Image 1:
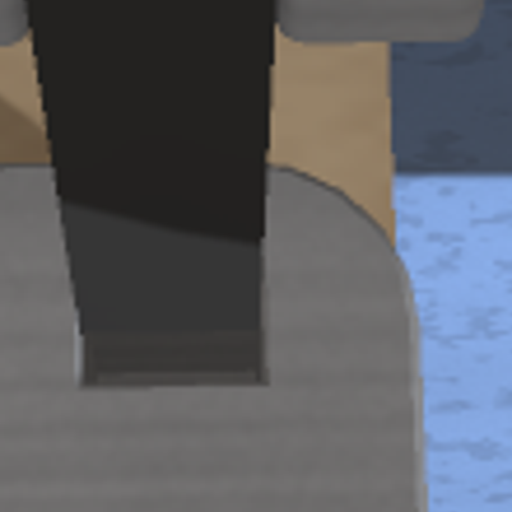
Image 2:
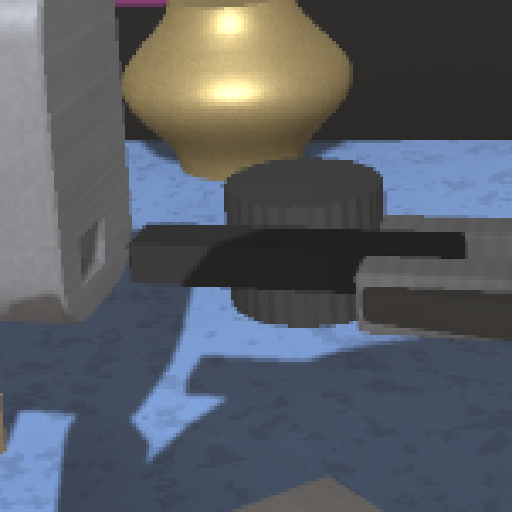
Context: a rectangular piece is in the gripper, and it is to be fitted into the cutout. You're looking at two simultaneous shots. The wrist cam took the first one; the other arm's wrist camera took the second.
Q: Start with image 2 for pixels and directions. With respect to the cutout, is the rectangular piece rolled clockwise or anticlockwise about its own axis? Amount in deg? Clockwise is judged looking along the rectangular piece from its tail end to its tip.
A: 0 degrees
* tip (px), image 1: [168, 277]
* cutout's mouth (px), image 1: [171, 321]
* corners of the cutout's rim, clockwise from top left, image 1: [79, 263], [259, 260], [263, 379], [81, 383]
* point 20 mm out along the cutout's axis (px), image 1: [162, 171]
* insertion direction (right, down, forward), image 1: [-0.05, 0.23, 0.97]
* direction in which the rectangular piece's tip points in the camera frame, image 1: [-0.05, 0.22, 0.97]
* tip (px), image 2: [138, 252]
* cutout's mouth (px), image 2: [92, 250]
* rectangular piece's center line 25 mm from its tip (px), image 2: [317, 259]
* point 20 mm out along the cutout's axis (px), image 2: [232, 256]
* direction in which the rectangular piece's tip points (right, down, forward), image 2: [-0.94, 0.03, 0.34]
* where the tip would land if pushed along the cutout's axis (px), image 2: [92, 250]
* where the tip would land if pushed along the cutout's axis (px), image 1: [171, 321]
